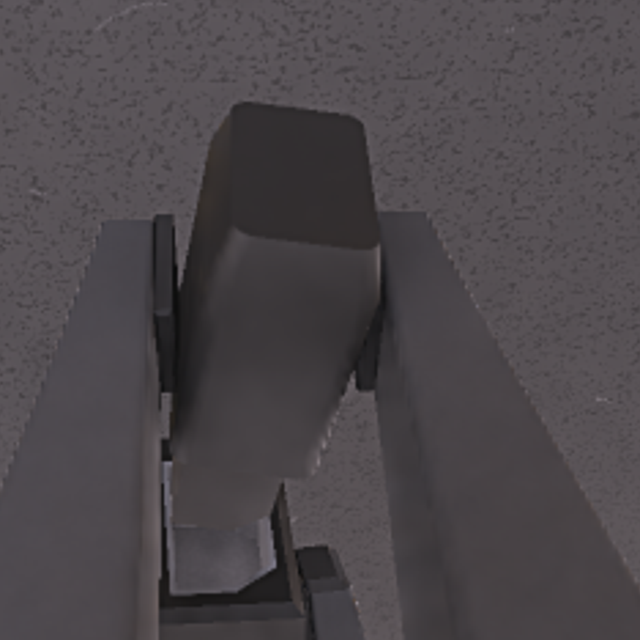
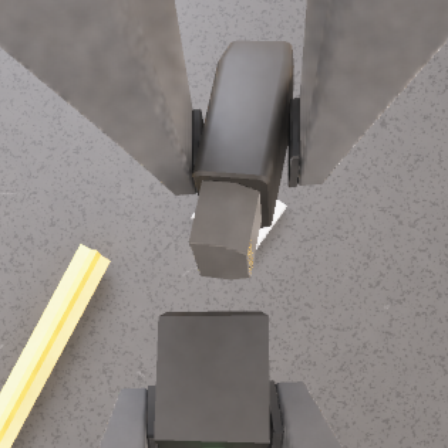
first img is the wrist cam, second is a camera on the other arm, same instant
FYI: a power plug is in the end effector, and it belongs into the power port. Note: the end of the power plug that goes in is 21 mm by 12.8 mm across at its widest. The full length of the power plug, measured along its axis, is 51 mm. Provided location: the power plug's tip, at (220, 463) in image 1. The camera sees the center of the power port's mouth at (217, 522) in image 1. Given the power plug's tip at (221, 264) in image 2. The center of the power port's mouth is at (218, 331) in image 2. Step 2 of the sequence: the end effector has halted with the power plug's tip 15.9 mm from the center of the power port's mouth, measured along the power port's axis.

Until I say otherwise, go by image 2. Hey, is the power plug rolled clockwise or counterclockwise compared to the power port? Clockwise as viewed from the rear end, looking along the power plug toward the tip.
clockwise

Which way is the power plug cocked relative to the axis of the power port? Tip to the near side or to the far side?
far side

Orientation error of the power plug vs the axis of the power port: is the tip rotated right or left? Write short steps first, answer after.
Tip at (221, 264)
50 mm back along its center line: (260, 75)
If it were straight, that would be at (223, 82)
The difference has a component of 37.4 px right
At about 4.07 px/mm, that's 37.4 / 4.07 = 9.2 mm
Its rear end leans asin(9.2 / 50) = 11° that way, so its tip points left
Answer: left

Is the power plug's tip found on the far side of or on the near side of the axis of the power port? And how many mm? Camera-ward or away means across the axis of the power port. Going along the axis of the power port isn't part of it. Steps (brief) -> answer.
Image 2: tip at (221, 264), power port at (218, 331)
Image 1: tip at (220, 463), power port at (217, 522)
Let g be the gap along the axis, d the offset away from image 2's camera, and s the offset to the right in image 2
s ≈ 0.5 mm
In image 2 it looks 15.8 mm out along the axis: 0.95 g - 0.31 d = 15.8
In image 1 it looks 7.6 mm out along the axis: 0.59 g + 0.8 d + 0.05 s = 7.6
Solving: g = 15.9 mm, d = -2.3 mm
Answer: near side, 2.3 mm

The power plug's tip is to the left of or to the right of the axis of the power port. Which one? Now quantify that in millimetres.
right, 0.5 mm

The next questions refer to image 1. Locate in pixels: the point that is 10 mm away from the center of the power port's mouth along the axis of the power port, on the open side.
(215, 477)

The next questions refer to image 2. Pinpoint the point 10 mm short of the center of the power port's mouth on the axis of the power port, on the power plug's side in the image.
(218, 291)

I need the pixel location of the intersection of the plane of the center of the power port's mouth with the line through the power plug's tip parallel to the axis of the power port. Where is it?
(220, 327)

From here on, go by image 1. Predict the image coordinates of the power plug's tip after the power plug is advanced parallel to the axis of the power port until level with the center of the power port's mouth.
(223, 535)

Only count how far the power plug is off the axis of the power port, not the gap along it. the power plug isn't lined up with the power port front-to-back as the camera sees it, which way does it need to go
back, away from the camera

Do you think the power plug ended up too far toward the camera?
Yes
